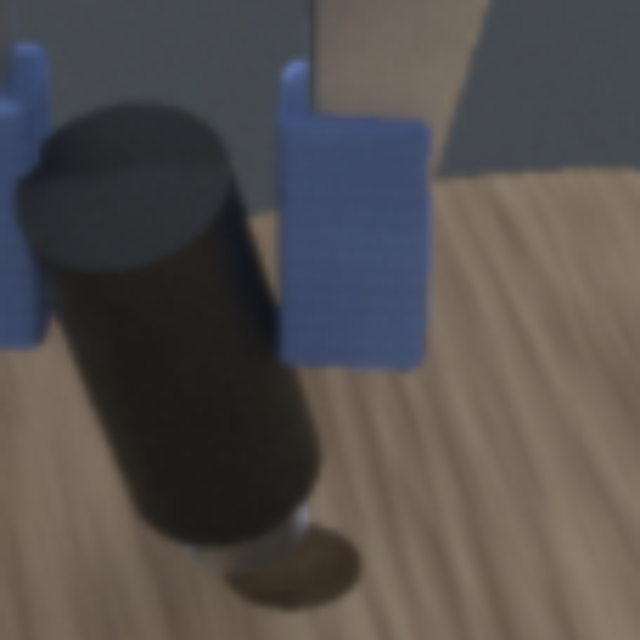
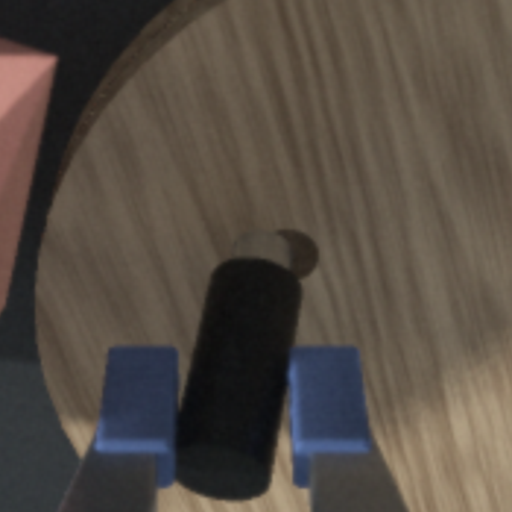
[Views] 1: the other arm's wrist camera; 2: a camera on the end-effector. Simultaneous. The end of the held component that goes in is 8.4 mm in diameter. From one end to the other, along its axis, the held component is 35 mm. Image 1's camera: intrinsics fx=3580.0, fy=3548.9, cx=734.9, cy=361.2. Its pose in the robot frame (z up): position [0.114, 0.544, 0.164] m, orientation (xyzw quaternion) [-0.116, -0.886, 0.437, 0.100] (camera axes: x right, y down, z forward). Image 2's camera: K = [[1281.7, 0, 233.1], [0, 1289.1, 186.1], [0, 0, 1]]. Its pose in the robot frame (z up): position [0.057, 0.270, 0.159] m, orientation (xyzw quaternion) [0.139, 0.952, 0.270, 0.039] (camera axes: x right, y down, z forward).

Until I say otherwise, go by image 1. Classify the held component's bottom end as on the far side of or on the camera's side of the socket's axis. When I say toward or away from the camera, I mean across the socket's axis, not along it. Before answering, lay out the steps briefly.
Image 1: leading end at (245, 524), socket at (292, 565)
Image 2: leading end at (263, 249), socket at (286, 256)
Let g be the gap along the axis, d the offset away from image 1's camera, and s the offset to the right in image 1
s ≈ -3.0 mm
In image 1 it looks 2.7 mm out along the axis: 0.76 g + 0.65 d + 0.01 s = 2.7
In image 2 it looks -1.2 mm out along the axis: 0.57 g - 0.82 d - 0.02 s = -1.2
Solving: g = 1.4 mm, d = 2.5 mm
Answer: far side
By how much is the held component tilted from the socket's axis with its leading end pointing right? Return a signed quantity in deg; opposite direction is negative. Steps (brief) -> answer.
Leading end at (245, 524)
30 mm back along its center line: (141, 238)
If it were straight, that would be at (243, 142)
The difference has a component of 100.2 px left
At about 17.08 px/mm, that's 100.2 / 17.08 = 5.9 mm
Its tail end leans asin(5.9 / 30) = 11° that way, so its leading end points right
Answer: 11
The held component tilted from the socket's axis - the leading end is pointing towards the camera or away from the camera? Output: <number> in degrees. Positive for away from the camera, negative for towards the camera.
15
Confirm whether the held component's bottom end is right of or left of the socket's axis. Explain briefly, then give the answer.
Leading end at (245, 524), socket at (292, 565)
Gap along the axis ≈ 1.4 mm
Pushed straight in, it lands at (246, 541)
Its miss has a component of 46.2 px left
Scale that way ≈ 15.5 px/mm
Offset = 46.2 / 15.5 = 3.0 mm
Answer: left
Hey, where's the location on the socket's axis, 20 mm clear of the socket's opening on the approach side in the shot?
(292, 319)
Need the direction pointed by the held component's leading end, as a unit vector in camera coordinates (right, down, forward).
[0.09, 0.60, 0.80]
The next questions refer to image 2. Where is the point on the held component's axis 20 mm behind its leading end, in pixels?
(239, 370)
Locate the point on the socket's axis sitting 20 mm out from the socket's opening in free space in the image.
(292, 347)
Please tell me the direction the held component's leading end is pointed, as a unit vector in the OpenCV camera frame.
[0.17, -0.73, 0.66]
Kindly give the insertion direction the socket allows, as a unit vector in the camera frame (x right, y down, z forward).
[0.00, -0.52, 0.85]
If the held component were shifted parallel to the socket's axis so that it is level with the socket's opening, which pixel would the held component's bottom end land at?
(263, 243)
